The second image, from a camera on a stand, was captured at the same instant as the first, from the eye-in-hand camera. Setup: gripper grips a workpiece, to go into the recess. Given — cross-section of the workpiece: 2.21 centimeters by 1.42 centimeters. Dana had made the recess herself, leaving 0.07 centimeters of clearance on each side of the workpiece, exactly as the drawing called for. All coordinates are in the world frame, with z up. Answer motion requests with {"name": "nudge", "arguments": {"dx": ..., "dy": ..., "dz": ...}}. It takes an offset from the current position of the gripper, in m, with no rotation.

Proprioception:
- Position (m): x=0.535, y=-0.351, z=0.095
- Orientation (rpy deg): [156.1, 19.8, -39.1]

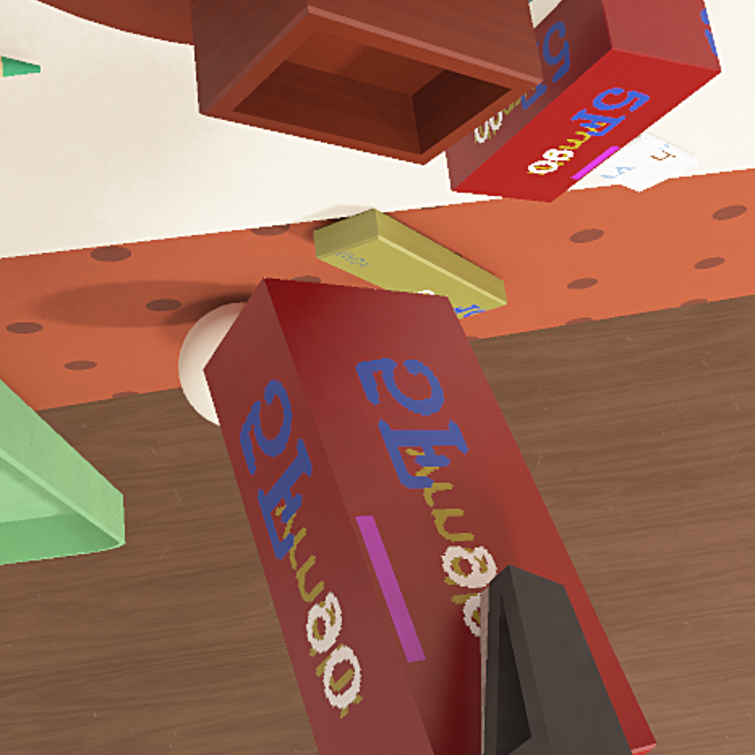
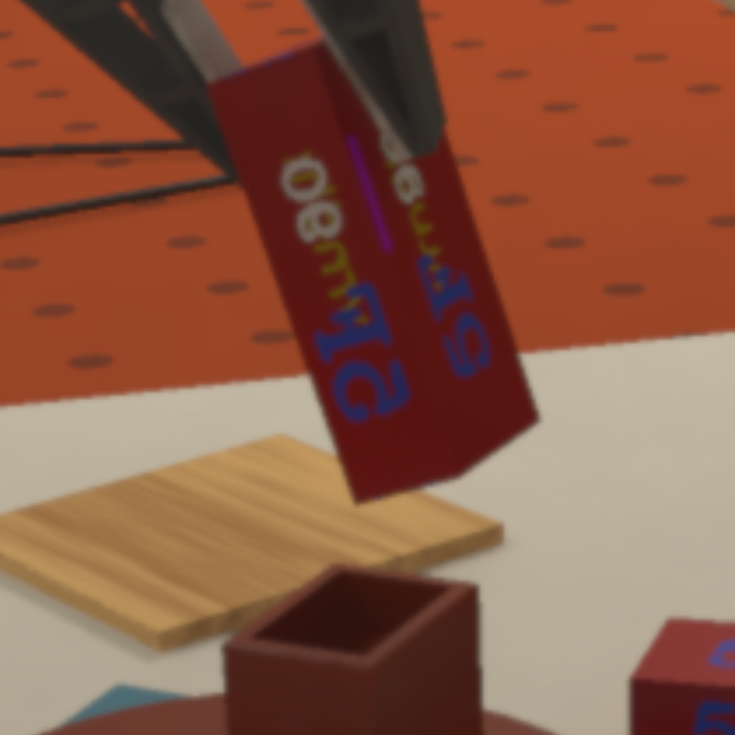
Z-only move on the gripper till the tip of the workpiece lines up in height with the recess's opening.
{"name": "nudge", "arguments": {"dx": 0.000, "dy": 0.000, "dz": -0.020}}
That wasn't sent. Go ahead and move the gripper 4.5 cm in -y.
{"name": "nudge", "arguments": {"dx": 0.000, "dy": -0.045, "dz": 0.000}}
